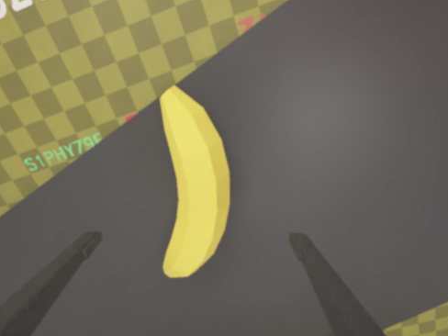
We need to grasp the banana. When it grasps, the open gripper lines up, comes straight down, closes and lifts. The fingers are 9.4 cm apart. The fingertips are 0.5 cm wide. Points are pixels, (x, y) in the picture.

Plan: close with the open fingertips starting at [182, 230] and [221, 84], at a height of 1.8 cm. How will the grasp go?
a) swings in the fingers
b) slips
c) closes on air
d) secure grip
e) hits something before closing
e
